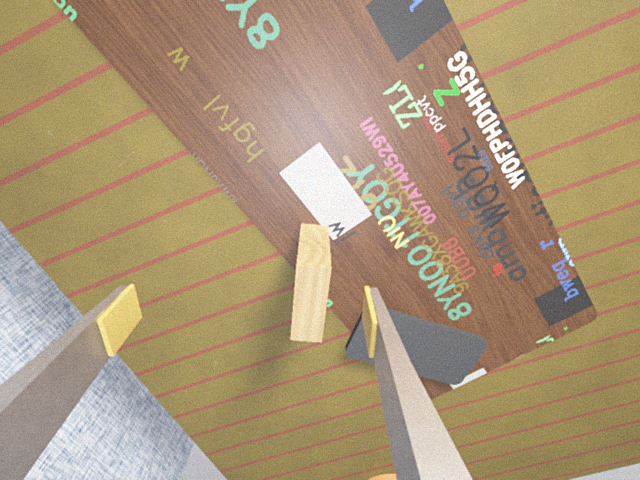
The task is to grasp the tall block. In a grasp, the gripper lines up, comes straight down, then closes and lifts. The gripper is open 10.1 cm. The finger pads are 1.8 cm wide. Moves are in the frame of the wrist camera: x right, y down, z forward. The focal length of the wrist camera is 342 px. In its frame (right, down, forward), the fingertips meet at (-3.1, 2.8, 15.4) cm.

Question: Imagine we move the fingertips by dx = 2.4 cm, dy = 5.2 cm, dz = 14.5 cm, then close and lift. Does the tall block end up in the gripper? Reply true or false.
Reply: false

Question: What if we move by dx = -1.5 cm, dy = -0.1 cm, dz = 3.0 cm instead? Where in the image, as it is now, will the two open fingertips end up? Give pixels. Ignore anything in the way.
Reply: (139, 289) and (327, 290)

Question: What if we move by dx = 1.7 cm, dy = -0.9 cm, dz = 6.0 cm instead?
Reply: (217, 269) and (378, 270)

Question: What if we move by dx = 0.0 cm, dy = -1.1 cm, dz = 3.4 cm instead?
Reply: (171, 270) and (355, 271)

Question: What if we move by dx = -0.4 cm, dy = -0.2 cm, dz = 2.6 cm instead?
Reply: (158, 287) and (350, 289)

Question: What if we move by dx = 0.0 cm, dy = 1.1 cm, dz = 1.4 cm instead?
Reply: (153, 319) and (359, 320)

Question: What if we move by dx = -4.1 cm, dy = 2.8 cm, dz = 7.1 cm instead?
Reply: (133, 323) and (287, 324)

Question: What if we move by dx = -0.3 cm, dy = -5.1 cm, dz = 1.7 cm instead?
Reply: (151, 193) and (353, 195)
